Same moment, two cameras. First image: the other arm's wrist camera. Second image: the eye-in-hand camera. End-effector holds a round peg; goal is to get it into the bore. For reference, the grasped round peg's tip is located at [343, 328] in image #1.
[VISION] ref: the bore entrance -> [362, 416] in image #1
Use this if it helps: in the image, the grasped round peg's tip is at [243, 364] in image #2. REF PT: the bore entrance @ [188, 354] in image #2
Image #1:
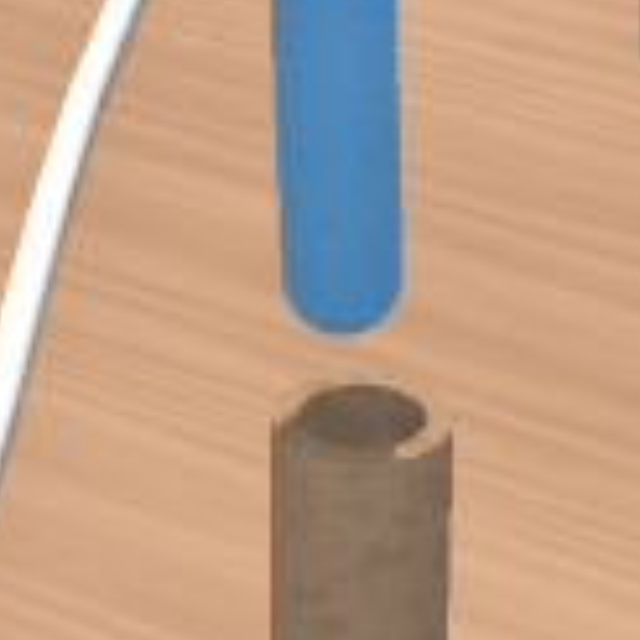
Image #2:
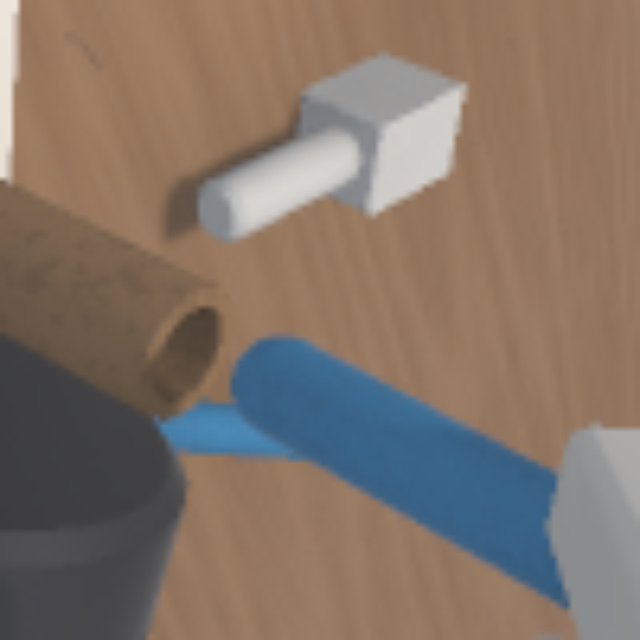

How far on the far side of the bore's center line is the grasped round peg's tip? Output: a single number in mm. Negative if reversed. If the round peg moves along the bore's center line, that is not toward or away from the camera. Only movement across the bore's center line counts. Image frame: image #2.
-1.3
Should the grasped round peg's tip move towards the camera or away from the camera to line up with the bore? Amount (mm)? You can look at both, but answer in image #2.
away, 1.3 mm
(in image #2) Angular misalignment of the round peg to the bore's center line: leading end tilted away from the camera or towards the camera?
away
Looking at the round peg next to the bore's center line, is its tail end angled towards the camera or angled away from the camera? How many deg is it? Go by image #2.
towards, 2°
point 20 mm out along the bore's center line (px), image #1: [367, 92]
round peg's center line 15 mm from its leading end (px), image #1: [336, 84]
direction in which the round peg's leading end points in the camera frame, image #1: [0.03, 0.92, 0.40]
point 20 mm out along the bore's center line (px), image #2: [430, 483]
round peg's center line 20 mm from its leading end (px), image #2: [492, 502]
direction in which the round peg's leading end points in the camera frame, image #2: [-0.67, -0.41, 0.62]
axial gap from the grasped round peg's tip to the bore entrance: 4.9 mm
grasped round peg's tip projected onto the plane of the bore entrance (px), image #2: [187, 335]
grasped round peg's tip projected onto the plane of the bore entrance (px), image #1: [342, 404]
